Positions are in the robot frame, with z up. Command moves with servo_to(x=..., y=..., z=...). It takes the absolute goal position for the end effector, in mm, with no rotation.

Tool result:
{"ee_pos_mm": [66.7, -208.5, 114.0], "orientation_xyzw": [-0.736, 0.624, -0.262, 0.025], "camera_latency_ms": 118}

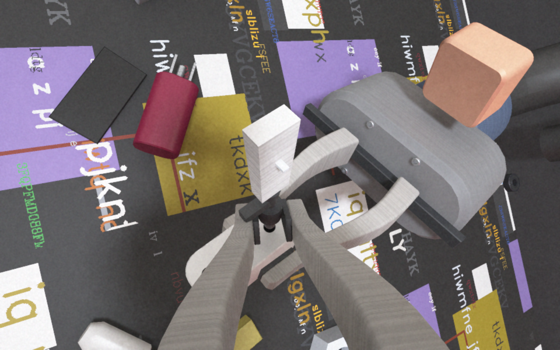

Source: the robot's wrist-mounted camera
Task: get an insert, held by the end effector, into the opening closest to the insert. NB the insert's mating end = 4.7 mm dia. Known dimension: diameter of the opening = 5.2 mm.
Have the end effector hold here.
servo_to(x=66.7, y=-208.5, z=114.0)
